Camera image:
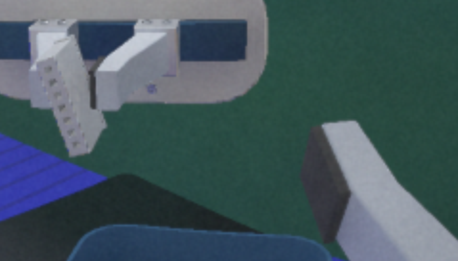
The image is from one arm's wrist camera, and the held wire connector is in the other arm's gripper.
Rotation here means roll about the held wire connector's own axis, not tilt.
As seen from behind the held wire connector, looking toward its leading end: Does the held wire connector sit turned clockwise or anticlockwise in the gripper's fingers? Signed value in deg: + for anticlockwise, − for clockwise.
-17
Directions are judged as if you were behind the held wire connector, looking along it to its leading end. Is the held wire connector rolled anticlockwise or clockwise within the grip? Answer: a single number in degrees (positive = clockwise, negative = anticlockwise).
+17
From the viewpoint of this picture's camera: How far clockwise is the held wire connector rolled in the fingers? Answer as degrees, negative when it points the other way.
-17
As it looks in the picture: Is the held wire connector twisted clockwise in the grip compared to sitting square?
no
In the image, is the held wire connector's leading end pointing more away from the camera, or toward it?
toward
